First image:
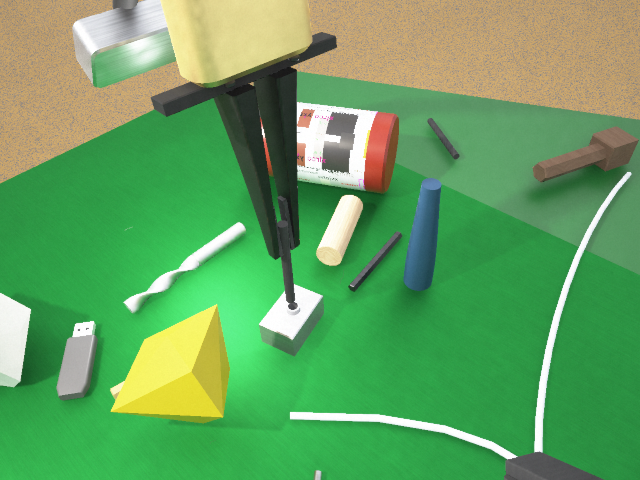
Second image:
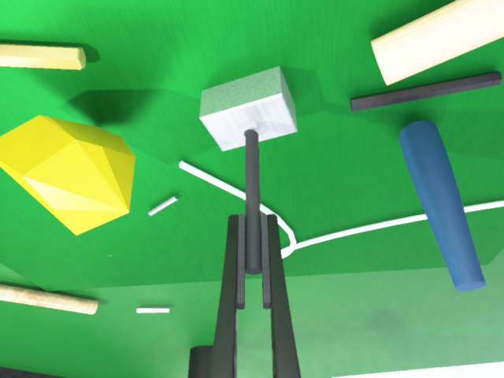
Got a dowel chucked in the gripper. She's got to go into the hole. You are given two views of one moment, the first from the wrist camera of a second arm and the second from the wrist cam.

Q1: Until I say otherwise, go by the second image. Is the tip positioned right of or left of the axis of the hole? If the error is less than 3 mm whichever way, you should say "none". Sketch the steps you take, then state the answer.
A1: Tip at (251, 135), hole at (250, 134)
Gap along the axis ≈ 3.4 mm
Pushed straight in, it lands at (251, 129)
Its miss has a component of 1.4 px right
Scale that way ≈ 2.23 px/mm
Offset = 1.4 / 2.23 = 0.6 mm
So: none
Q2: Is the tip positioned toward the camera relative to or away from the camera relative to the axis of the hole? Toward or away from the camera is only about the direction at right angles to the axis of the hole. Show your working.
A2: The second image: tip at (251, 135), hole at (250, 134)
The first image: tip at (290, 299), hole at (292, 305)
Let g be the gap along the axis, d the offset away from the second image's camera, and s the offset to the right in the second image
s ≈ 0.6 mm
In the second image it looks 0.6 mm out along the axis: 0.73 g + 0.68 d = 0.6
In the first image it looks 4.1 mm out along the axis: 0.63 g - 0.65 d + 0.43 s = 4.1
Solving: g = 3.3 mm, d = -2.7 mm
So: toward
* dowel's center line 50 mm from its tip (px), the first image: (284, 241)
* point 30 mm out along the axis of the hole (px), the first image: (289, 273)
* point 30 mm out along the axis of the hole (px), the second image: (251, 188)
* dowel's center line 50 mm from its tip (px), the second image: (253, 236)
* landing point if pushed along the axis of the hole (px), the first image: (291, 302)
